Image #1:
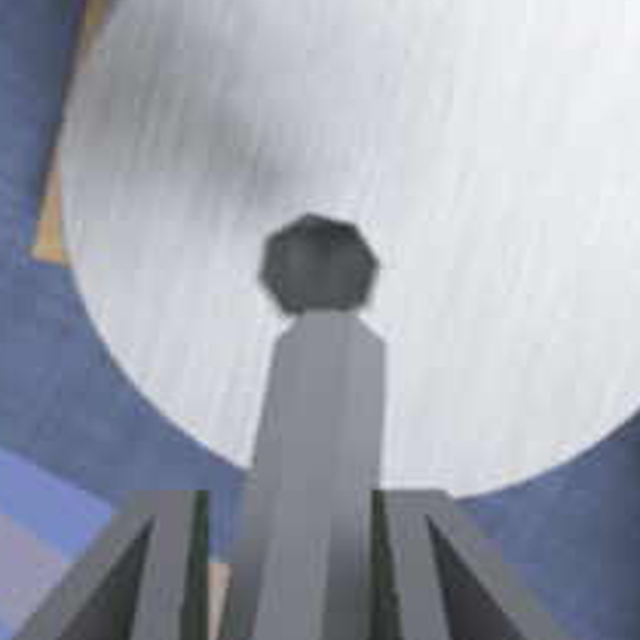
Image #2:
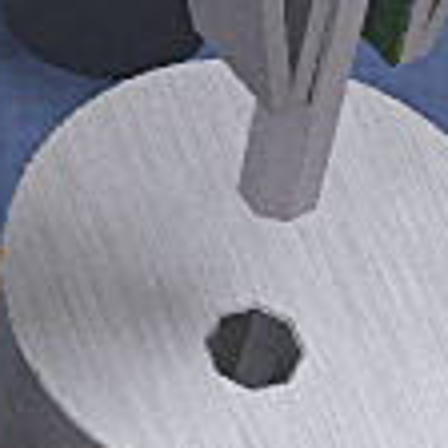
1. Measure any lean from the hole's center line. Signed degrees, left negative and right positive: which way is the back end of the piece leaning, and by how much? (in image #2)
-3°
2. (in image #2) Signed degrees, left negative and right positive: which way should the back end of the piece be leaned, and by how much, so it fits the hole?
+3°
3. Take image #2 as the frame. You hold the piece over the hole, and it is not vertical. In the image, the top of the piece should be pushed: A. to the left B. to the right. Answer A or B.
B
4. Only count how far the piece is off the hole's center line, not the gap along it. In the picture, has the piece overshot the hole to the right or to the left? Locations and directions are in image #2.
It has overshot to the left.
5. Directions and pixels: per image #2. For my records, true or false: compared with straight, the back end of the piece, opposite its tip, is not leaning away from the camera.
True
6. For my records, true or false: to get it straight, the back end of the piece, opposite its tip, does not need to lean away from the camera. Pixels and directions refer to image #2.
False
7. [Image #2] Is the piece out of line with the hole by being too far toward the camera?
No
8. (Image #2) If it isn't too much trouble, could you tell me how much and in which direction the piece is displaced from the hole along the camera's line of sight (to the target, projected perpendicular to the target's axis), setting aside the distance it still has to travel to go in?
4.7 mm away from the camera
